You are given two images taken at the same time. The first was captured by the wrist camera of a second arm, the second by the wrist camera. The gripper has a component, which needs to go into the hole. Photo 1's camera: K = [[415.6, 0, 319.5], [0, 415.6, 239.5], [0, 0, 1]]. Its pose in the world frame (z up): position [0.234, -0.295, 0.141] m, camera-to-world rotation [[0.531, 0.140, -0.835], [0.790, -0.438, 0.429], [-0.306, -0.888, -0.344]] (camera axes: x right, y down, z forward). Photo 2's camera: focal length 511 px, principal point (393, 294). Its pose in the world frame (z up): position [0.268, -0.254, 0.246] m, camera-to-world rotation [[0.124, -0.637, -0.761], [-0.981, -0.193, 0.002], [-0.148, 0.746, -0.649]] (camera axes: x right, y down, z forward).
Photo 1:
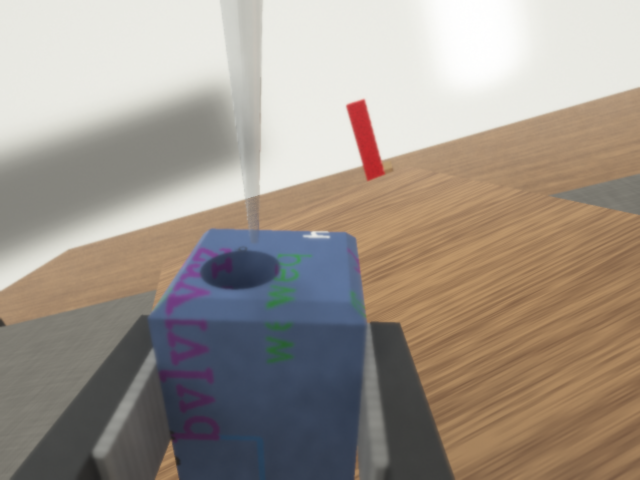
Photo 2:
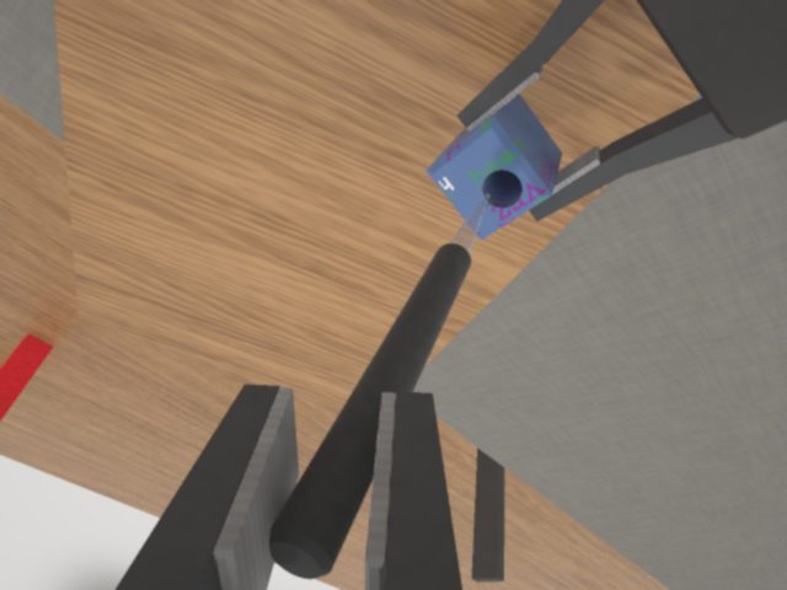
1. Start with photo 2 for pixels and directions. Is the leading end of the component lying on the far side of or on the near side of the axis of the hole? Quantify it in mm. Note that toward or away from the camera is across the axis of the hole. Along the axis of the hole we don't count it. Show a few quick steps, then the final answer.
Photo 2: leading end at (487, 195), hole at (502, 189)
Photo 1: leading end at (254, 241), hole at (241, 268)
Let g be the gap along the axis, d the offset away from photo 2's camera, and s the offset to the right in photo 2
s ≈ -3.1 mm
In photo 2 it looks 3.3 mm out along the axis: 0.36 g + 0.93 d + 0.03 s = 3.3
In photo 1 it looks 4.0 mm out along the axis: 0.87 g + 0.47 d - 0.12 s = 4.0
Solving: g = 2.8 mm, d = 2.6 mm
Final answer: 2.6 mm to the far side
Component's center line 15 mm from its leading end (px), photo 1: (249, 145)
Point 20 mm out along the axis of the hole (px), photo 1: (231, 133)
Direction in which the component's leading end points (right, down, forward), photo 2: [0.33, -0.51, 0.80]
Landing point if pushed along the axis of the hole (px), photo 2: (488, 192)
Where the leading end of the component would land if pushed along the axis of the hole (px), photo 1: (255, 257)
